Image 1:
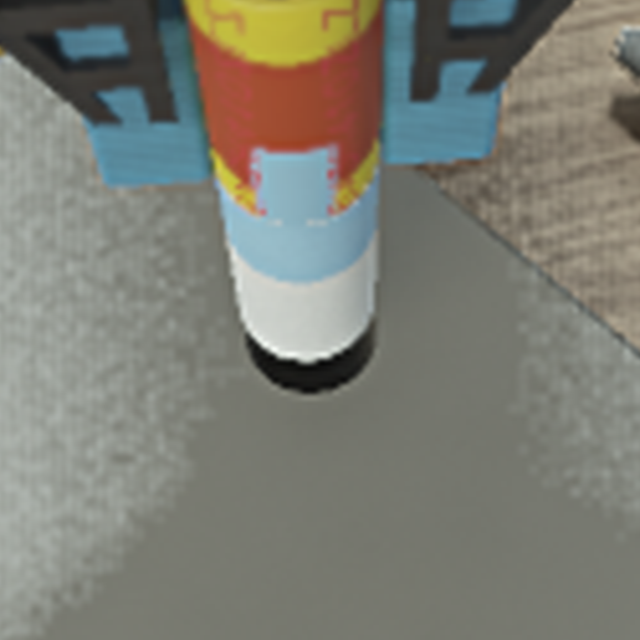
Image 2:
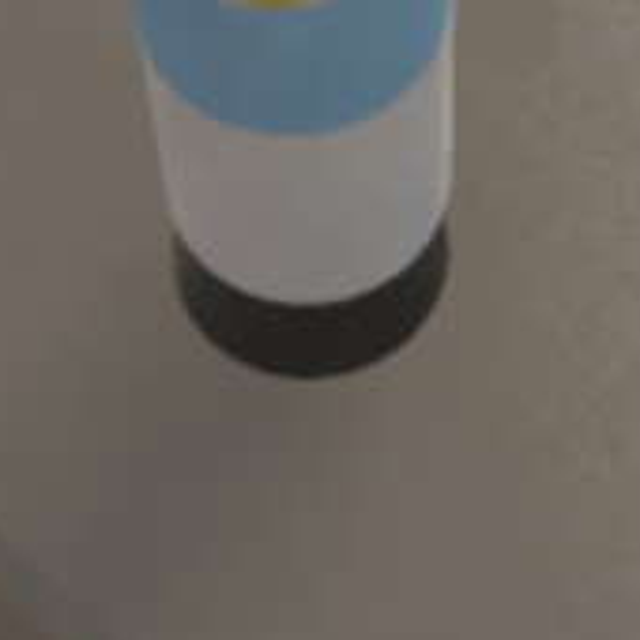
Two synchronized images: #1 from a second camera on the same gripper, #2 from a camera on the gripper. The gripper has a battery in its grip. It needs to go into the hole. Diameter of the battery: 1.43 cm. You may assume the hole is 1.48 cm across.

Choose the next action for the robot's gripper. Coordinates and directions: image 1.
It's lined up and straight, so guide it straight in.
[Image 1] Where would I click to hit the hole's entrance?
x=311, y=332
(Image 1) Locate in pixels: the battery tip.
x=306, y=299
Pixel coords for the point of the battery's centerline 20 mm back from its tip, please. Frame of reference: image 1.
x=298, y=185
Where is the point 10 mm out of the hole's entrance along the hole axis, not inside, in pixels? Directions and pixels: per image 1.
x=307, y=285
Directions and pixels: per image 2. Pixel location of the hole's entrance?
x=310, y=251
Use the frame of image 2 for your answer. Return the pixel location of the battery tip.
x=308, y=177
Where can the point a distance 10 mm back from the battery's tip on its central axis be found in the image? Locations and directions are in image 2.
x=298, y=63
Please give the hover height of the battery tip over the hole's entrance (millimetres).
7.3
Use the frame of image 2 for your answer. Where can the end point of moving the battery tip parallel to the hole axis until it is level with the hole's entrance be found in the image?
x=313, y=250
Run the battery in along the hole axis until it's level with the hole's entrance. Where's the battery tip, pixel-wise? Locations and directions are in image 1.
x=309, y=333
